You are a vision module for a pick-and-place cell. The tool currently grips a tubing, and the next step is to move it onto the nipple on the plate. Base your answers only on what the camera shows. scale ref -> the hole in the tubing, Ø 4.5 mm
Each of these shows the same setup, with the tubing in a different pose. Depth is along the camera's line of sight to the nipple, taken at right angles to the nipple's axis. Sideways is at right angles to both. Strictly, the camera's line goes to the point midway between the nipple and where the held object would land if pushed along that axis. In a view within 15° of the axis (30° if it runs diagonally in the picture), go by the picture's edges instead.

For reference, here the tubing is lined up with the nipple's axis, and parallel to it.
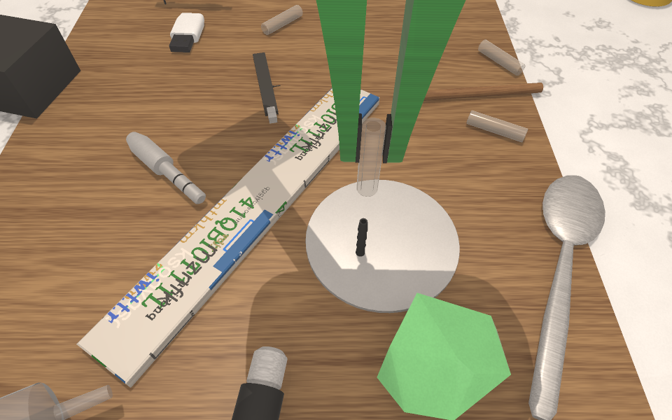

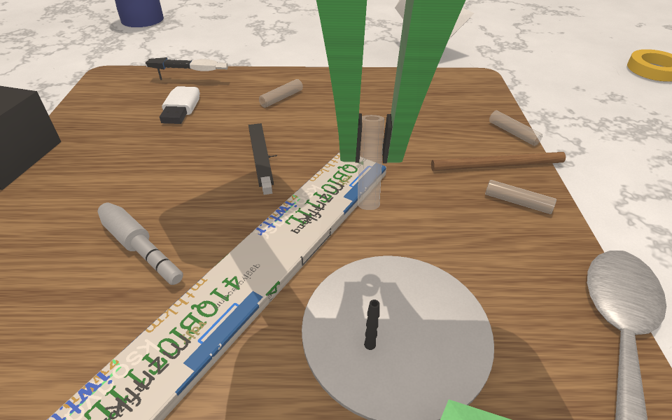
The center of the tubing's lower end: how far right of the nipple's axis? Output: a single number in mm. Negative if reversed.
-5

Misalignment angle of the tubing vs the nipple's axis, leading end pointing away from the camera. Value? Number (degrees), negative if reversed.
-16

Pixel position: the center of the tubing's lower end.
[368, 205]

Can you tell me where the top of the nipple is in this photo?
[374, 303]

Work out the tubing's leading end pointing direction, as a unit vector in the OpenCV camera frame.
[-0.01, 0.89, 0.45]

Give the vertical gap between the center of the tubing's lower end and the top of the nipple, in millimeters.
13 mm

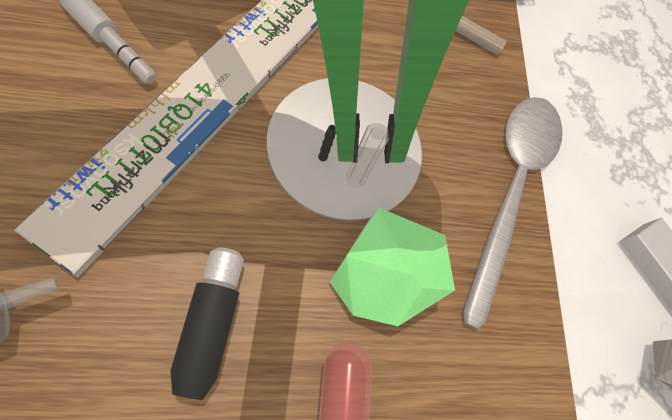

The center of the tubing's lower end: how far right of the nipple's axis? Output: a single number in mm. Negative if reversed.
15

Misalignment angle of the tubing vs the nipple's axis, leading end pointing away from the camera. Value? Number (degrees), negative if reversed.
-3

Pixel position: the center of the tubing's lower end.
[355, 178]

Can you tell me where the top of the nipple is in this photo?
[332, 128]

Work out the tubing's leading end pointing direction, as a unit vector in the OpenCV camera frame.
[-0.18, 0.38, 0.91]

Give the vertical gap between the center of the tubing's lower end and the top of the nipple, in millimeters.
1 mm

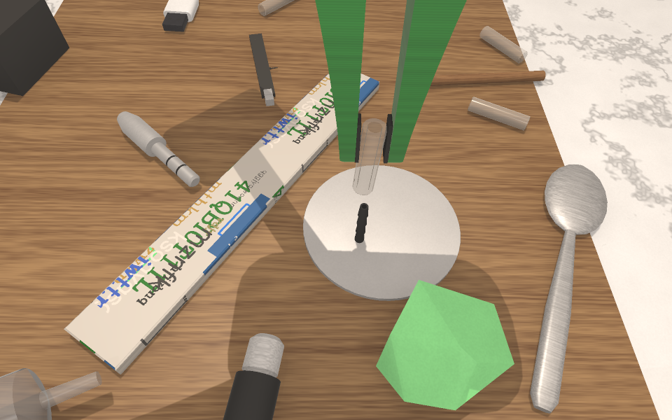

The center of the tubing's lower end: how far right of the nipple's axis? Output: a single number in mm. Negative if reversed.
-2

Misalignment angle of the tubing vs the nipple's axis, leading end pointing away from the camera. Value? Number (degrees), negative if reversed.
1

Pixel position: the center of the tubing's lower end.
[362, 187]

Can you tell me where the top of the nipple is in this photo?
[364, 206]

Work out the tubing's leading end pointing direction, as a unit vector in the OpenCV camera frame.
[-0.07, 0.55, 0.83]

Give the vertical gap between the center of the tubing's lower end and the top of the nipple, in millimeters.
13 mm

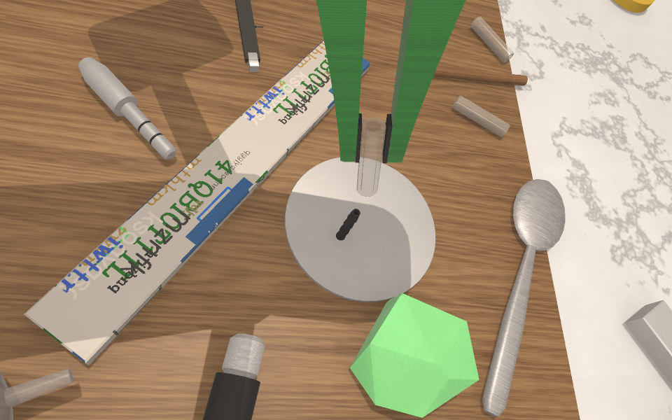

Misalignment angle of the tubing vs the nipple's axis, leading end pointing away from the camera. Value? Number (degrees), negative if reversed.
-2

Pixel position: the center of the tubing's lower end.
[367, 188]

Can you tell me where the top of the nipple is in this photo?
[356, 212]

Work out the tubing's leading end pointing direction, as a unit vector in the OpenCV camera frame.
[-0.01, 0.58, 0.81]

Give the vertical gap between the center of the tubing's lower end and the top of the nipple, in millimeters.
13 mm

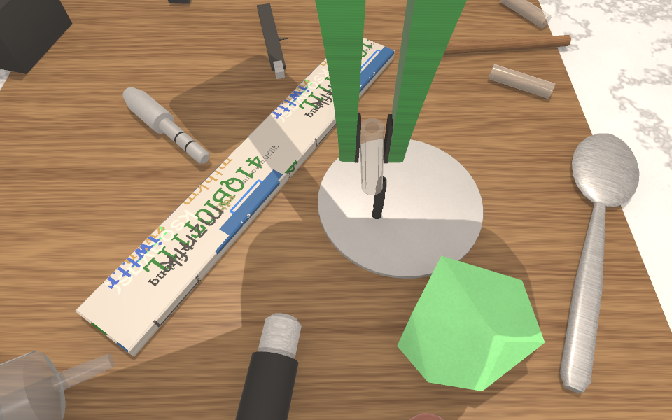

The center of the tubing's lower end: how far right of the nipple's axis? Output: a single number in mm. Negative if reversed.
-3

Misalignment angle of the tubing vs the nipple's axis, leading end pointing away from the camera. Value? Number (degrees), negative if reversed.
0

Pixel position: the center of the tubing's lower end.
[372, 187]

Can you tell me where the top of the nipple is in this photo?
[382, 179]

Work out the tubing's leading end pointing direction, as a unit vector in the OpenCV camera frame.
[0.07, 0.55, 0.83]

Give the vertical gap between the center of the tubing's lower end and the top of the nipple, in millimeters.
0 mm

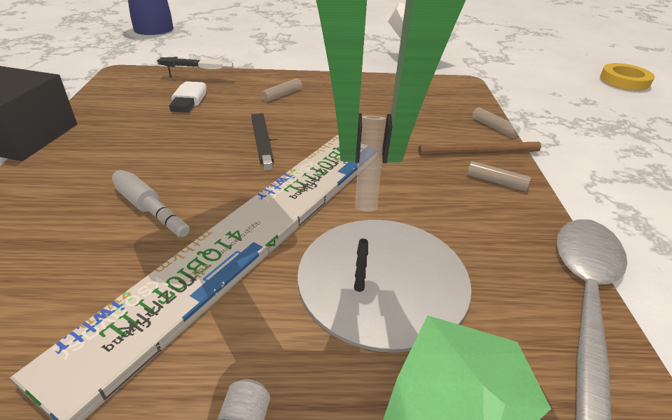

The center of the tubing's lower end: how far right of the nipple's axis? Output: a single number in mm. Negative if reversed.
0

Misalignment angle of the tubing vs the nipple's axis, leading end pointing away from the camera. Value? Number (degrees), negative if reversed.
-19

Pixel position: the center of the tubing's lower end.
[366, 208]

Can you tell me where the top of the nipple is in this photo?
[363, 241]

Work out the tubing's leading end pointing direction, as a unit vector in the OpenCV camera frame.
[-0.06, 0.94, 0.34]

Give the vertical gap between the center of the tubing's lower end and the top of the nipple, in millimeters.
13 mm

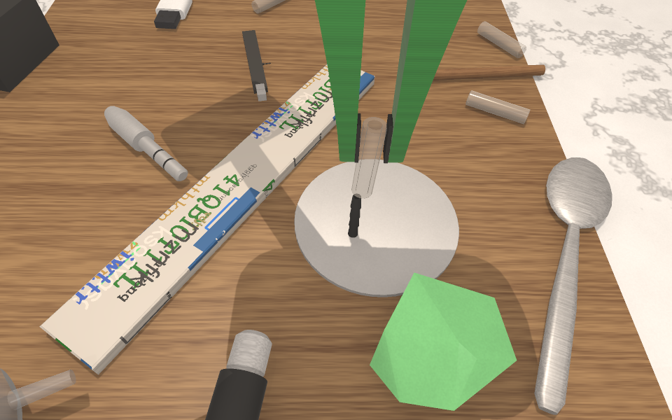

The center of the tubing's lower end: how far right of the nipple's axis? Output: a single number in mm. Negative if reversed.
2

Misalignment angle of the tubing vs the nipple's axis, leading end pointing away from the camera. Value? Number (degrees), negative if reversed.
-3

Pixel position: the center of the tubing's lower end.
[361, 190]

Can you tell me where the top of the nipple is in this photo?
[356, 197]

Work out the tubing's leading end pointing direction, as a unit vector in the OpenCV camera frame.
[-0.09, 0.62, 0.78]

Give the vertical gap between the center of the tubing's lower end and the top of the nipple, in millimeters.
5 mm
